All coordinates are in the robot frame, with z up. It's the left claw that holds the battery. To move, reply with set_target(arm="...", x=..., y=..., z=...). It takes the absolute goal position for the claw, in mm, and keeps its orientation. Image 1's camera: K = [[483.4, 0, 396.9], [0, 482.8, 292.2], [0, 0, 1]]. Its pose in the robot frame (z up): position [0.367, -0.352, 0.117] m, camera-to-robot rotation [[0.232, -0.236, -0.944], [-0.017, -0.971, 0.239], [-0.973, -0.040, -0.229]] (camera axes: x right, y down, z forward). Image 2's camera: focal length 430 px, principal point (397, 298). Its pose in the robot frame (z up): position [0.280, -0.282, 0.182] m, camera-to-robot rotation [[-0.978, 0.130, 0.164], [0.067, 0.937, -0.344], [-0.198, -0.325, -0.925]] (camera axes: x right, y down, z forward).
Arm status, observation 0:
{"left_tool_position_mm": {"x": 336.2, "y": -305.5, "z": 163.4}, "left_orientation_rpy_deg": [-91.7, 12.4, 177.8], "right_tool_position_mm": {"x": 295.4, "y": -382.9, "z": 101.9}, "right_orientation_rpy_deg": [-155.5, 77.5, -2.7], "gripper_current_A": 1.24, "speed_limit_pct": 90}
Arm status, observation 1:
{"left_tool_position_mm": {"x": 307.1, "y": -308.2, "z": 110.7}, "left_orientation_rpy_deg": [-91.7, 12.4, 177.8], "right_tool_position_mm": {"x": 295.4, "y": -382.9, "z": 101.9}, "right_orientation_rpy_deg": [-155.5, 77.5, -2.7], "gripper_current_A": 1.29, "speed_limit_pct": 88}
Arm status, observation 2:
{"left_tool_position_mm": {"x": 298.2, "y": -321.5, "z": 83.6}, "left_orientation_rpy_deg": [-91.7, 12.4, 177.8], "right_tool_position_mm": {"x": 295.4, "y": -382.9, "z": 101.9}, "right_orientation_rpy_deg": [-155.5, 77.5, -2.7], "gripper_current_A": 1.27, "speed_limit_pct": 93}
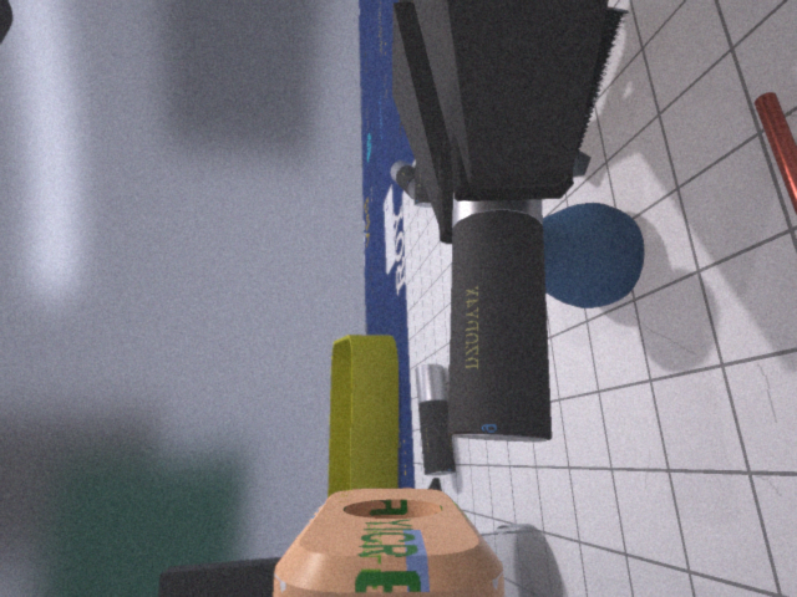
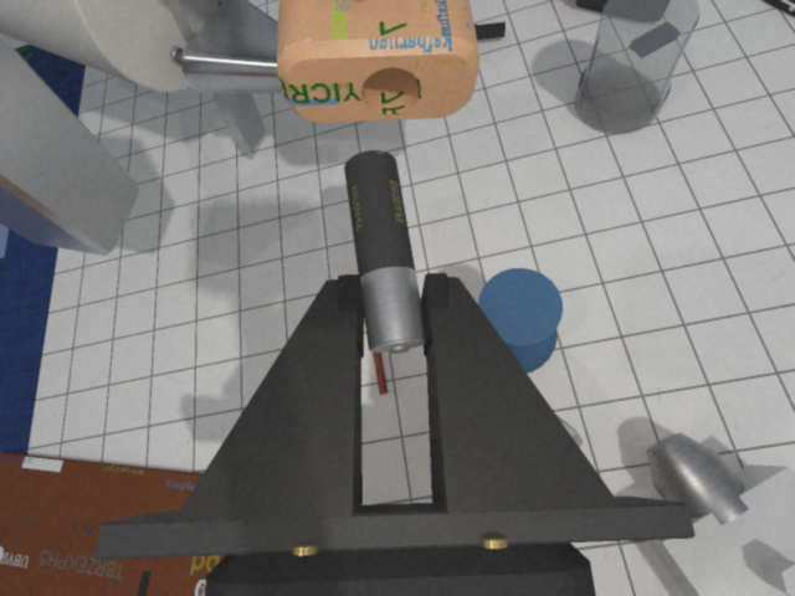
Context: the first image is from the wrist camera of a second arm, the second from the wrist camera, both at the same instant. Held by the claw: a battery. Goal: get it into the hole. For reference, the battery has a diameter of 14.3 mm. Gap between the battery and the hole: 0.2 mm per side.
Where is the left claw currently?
{"x": 298.2, "y": -321.5, "z": 83.6}
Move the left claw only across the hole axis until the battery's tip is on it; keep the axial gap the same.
set_target(arm="left", x=288.9, y=-321.4, z=96.7)
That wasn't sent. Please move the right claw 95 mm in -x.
set_target(arm="right", x=200.4, y=-382.9, z=101.9)
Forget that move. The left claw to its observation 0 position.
set_target(arm="left", x=336.2, y=-305.5, z=163.4)
